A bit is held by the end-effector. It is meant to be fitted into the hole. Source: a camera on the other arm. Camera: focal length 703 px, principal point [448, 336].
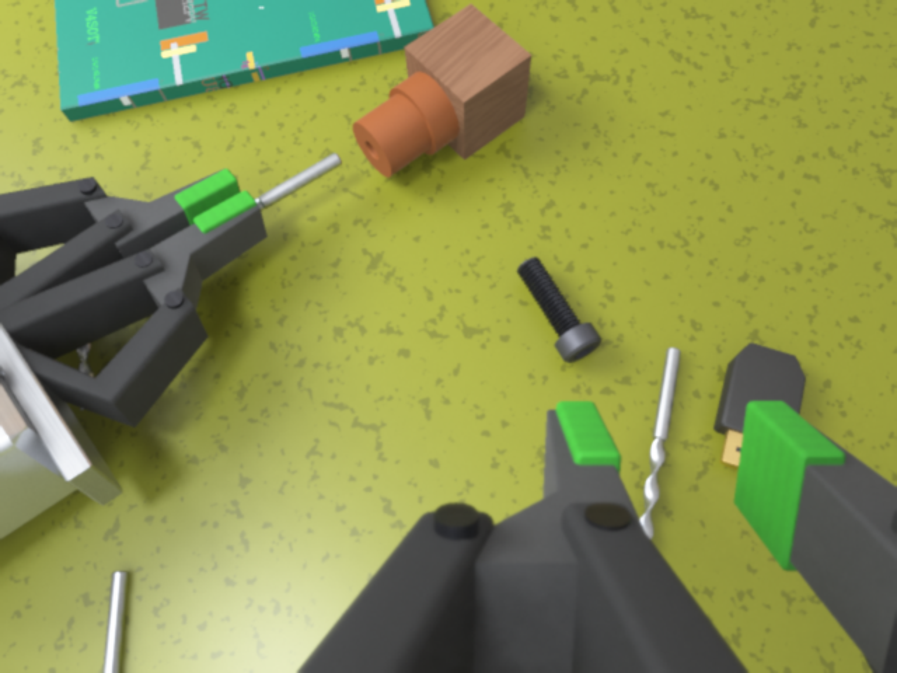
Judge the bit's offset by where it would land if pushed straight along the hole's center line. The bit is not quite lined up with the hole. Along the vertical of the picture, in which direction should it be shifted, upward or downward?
Downward

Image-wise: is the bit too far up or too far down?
Too far up

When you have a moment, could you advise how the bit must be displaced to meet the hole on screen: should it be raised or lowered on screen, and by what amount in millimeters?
Lowered, 4 mm

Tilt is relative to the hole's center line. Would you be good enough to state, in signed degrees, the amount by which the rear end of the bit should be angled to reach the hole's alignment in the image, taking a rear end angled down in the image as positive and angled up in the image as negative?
+4°
